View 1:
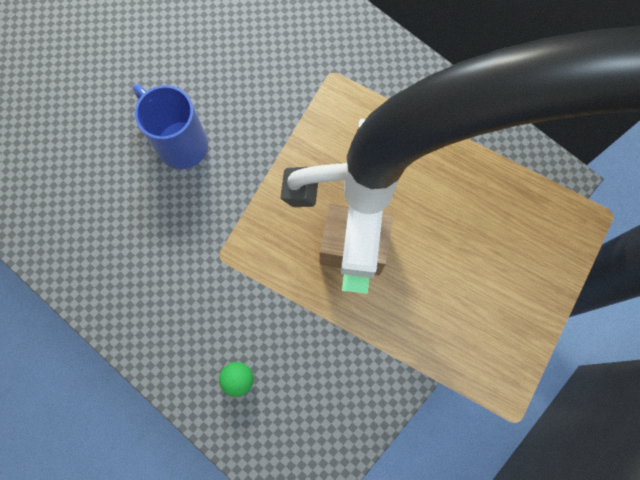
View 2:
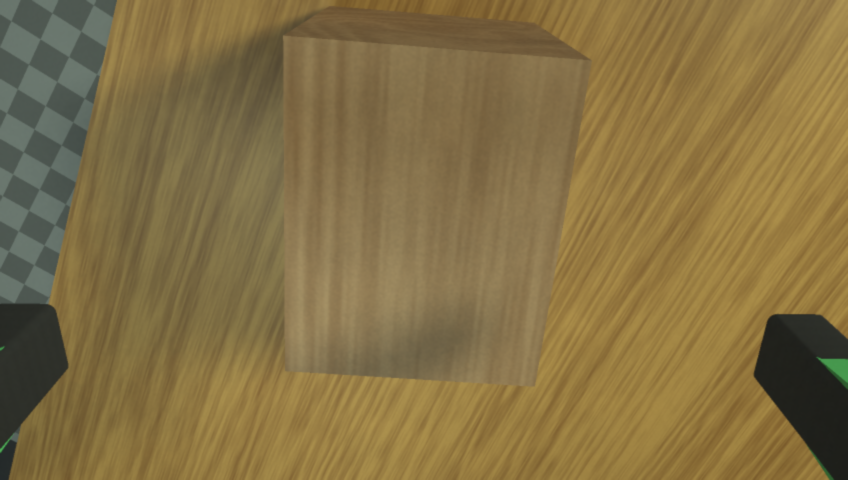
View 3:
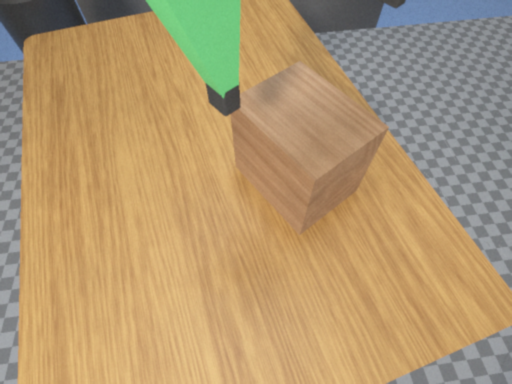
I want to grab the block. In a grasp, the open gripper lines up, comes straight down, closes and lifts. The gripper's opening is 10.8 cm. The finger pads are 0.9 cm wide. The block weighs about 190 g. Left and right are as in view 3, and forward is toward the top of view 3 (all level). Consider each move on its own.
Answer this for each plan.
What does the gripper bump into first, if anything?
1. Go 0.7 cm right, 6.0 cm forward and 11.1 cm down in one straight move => The block
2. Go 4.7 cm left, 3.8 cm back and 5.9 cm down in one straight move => The block
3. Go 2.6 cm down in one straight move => Nothing
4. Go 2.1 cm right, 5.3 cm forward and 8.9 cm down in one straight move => The block
